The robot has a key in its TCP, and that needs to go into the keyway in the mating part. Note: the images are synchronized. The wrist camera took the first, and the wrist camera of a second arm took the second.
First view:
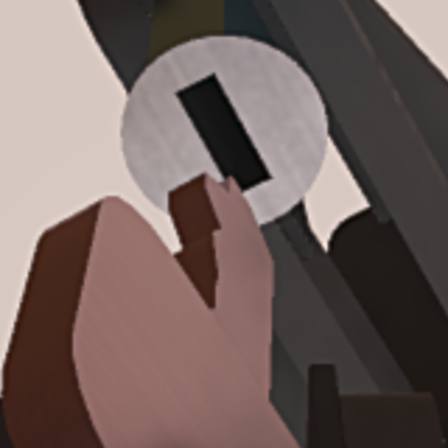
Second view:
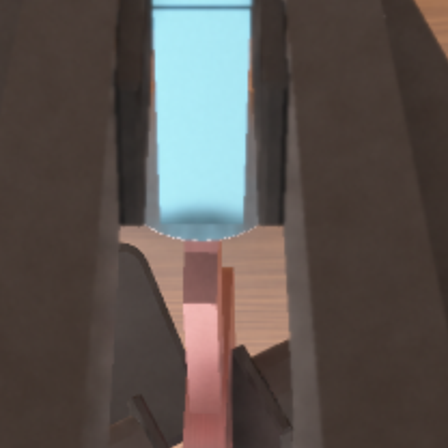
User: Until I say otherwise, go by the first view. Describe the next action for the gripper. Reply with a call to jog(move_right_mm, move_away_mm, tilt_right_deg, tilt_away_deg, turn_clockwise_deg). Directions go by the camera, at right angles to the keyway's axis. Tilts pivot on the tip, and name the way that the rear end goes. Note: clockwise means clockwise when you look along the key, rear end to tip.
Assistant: jog(0.1, 0.1, 2, 1, 3)
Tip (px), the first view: [223, 201]
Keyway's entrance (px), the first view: [224, 135]
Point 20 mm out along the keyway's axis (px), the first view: [223, 258]
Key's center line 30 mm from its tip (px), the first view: [203, 427]
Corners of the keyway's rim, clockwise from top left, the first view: [174, 92], [214, 72], [273, 177], [233, 197]
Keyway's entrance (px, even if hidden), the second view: [201, 157]
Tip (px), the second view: [201, 238]
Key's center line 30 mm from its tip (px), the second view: [209, 401]
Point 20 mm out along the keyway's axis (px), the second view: [201, 292]
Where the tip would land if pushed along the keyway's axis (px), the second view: [201, 155]
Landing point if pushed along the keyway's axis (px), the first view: [223, 134]

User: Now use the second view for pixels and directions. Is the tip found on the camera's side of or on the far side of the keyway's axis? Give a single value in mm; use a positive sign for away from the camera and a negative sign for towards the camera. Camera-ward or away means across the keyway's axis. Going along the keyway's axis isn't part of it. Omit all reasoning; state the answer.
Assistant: 0
